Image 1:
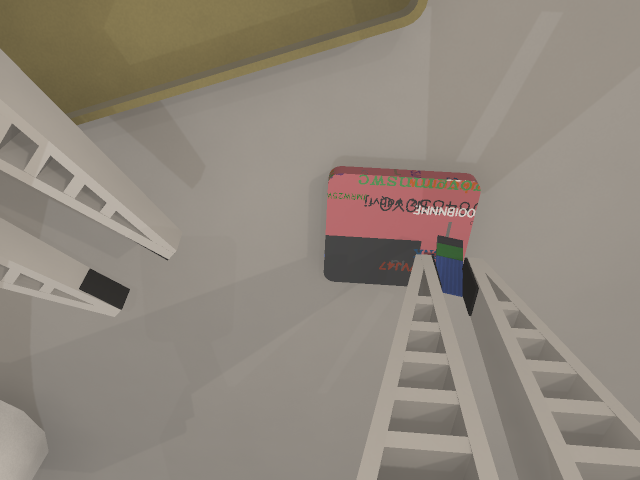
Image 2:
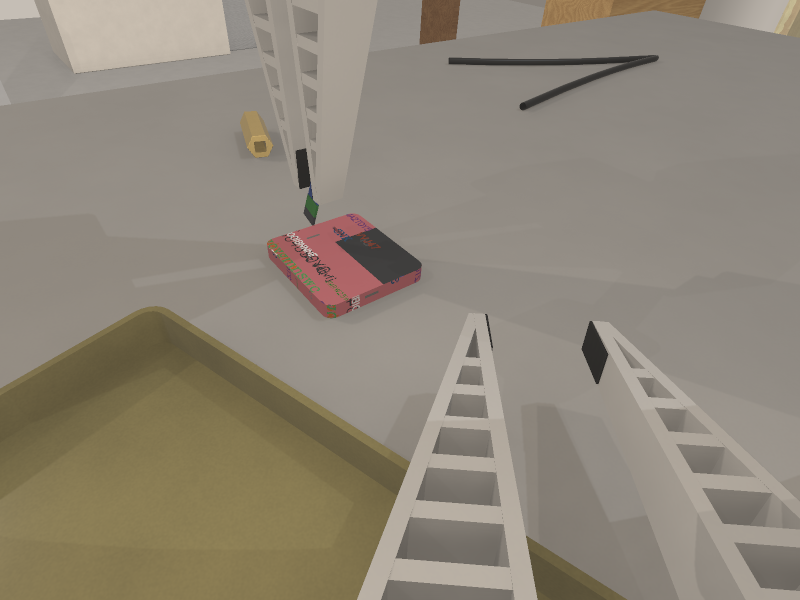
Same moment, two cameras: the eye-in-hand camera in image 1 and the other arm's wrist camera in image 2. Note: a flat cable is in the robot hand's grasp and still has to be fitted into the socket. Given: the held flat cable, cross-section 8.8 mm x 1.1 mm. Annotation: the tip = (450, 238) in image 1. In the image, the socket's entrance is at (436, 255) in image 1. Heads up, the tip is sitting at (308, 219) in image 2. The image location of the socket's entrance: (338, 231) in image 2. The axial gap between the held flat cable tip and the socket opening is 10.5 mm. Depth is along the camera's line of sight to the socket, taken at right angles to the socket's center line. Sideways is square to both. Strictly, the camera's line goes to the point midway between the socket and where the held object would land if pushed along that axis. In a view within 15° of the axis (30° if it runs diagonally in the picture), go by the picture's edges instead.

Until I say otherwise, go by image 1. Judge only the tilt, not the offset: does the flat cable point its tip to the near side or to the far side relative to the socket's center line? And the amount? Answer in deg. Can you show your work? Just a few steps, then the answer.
Tip at (450, 238)
20 mm back along its center line: (448, 280)
If it were straight, that would be at (461, 272)
The difference has a component of 5.6 px to the far side
At about 2.5 px/mm, that's 5.6 / 2.5 = 2.2 mm
Its rear end leans asin(2.2 / 20) = 6° that way, so its tip points to the near side
Answer: near side, 6 degrees

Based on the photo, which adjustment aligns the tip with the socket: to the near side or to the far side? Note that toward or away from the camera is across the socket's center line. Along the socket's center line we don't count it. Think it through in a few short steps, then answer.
Image 1: tip at (450, 238), socket at (436, 255)
Image 2: tip at (308, 219), socket at (338, 231)
Let g be the gap along the axis, d the offset away from image 1's camera, and s the offset to the right in image 1
s ≈ 6.4 mm
In image 1 it looks -4.3 mm out along the axis: 0.58 g + 0.81 d - 0.02 s = -4.3
In image 2 it looks 5.4 mm out along the axis: 0.85 g + 0.43 d + 0.31 s = 5.4
Solving: g = 10.4 mm, d = -12.6 mm
Answer: far side

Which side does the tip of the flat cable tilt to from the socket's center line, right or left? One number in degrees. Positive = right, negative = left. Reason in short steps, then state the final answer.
Tip at (450, 238)
20 mm back along its center line: (448, 280)
If it were straight, that would be at (461, 272)
The difference has a component of 15.1 px left
At about 3.28 px/mm, that's 15.1 / 3.28 = 4.6 mm
Its rear end leans asin(4.6 / 20) = 13° that way, so its tip points right
Answer: 13

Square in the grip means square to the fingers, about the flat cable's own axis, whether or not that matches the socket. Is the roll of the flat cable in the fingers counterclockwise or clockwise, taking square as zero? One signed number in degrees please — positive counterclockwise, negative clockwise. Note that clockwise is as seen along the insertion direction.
-3
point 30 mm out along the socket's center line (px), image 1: (450, 306)
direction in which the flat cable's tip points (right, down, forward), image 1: [0.23, -0.67, 0.70]
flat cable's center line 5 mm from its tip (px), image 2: (311, 209)
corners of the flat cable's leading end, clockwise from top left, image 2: (303, 213), (305, 213), (314, 225), (312, 225)
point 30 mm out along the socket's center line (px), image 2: (336, 169)
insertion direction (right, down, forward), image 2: [-0.05, 0.77, 0.64]
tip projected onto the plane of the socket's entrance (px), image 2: (310, 239)
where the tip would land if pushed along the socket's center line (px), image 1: (444, 223)
